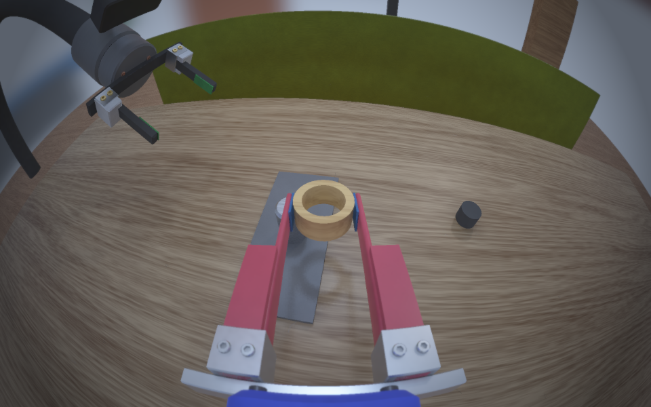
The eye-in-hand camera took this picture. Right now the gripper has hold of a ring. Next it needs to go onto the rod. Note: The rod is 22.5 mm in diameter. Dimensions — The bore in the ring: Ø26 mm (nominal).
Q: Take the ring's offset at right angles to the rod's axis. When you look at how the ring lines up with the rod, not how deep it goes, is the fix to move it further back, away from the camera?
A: Yes
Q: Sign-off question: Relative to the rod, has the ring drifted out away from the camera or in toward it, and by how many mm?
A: In toward the camera, 21.0 mm
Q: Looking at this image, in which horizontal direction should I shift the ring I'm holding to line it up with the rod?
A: To the left.
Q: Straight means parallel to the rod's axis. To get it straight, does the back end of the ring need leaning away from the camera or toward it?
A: Toward the camera
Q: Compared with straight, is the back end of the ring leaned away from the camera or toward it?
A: Away from the camera
